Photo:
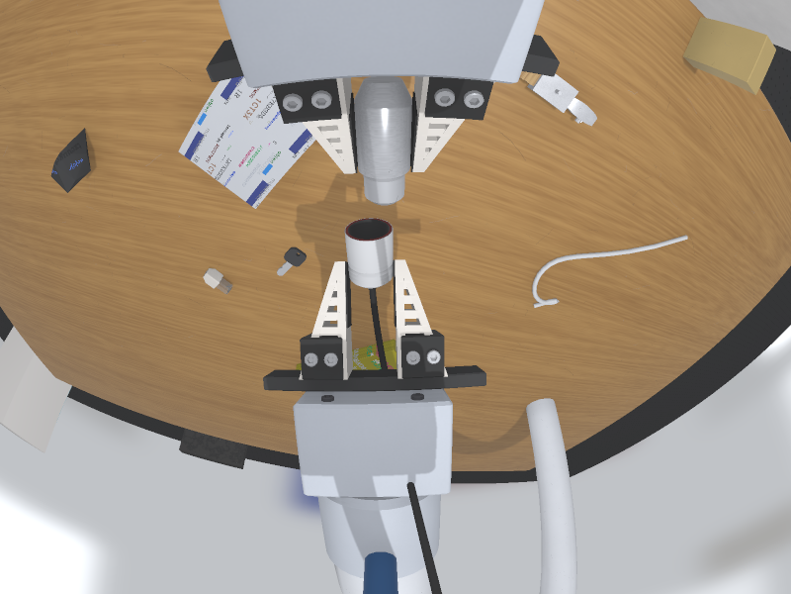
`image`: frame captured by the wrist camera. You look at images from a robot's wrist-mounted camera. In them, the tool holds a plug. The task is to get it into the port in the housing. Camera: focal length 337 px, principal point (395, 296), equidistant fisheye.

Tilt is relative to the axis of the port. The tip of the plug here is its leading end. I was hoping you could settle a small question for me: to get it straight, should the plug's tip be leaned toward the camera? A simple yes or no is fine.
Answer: Yes
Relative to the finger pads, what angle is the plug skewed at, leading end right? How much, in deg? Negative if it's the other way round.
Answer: 0
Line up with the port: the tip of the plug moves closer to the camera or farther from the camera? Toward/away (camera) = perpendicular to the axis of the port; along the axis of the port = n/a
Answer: closer
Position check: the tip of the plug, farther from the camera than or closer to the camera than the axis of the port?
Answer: farther
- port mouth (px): (368, 228)
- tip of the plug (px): (384, 197)
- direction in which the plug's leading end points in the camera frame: [0.00, 0.66, 0.75]
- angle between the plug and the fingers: 22 deg
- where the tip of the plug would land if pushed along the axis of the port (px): (385, 219)
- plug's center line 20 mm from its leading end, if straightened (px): (383, 149)
